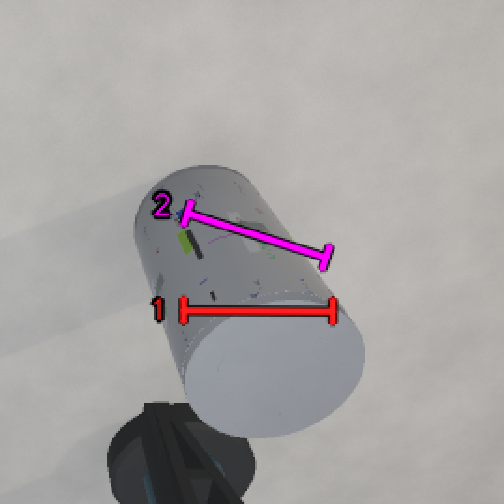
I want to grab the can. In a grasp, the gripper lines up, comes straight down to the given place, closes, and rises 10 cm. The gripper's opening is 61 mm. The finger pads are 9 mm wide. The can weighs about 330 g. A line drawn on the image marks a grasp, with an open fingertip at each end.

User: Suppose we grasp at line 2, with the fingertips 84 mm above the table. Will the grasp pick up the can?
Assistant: No
